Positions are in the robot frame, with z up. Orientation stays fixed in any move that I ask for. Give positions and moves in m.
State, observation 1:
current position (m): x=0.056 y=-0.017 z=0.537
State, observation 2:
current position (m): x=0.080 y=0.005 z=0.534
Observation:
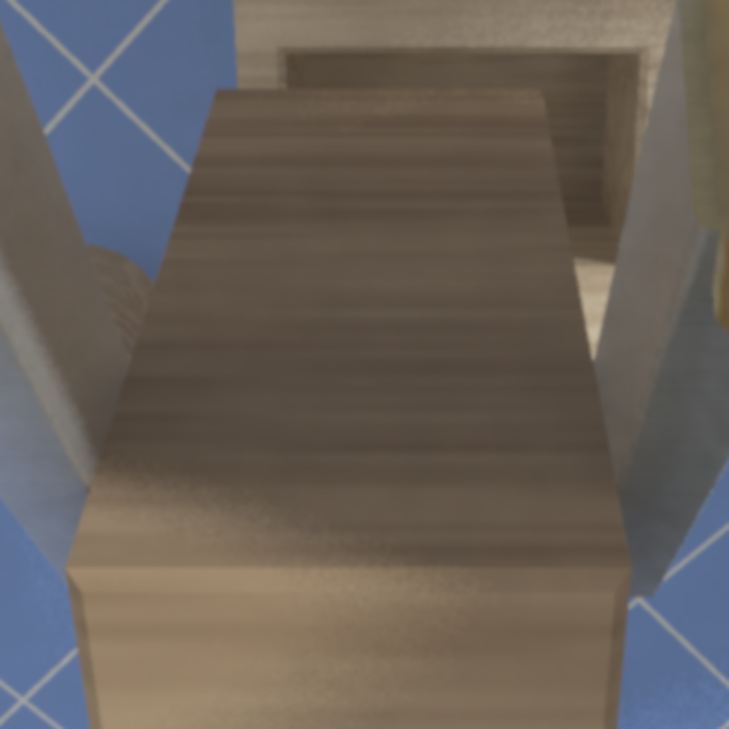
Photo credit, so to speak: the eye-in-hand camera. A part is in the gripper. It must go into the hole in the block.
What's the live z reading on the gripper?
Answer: 0.534
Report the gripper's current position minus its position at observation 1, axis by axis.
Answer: x=0.024 y=0.022 z=-0.003
